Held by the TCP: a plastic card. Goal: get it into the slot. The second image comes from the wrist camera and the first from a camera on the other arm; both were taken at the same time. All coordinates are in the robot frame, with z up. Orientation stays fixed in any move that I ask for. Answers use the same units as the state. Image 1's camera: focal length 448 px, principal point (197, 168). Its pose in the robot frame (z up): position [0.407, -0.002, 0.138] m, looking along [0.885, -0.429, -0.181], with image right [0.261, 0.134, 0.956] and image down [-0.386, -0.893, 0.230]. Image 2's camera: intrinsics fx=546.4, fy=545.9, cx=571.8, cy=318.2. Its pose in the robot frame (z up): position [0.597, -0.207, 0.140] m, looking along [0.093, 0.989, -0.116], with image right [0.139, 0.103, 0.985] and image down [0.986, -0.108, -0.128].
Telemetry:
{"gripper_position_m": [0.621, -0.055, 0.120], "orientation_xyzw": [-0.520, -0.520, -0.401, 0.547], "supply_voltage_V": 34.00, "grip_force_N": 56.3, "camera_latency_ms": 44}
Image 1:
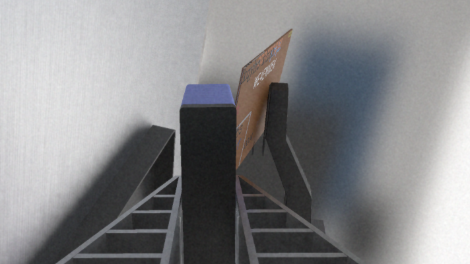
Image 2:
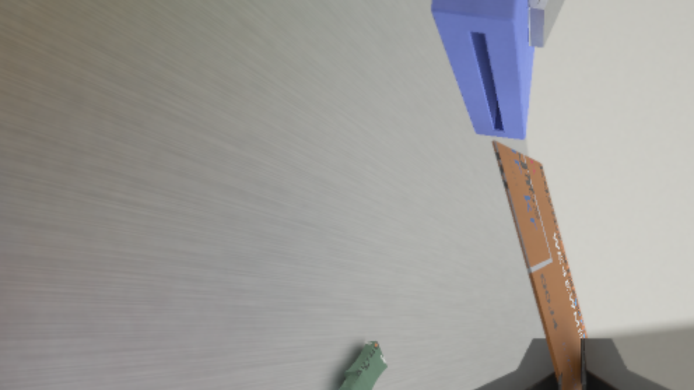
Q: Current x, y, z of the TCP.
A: [0.621, -0.055, 0.120]
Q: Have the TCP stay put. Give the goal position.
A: [0.621, -0.055, 0.120]
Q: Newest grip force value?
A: 56.3 N
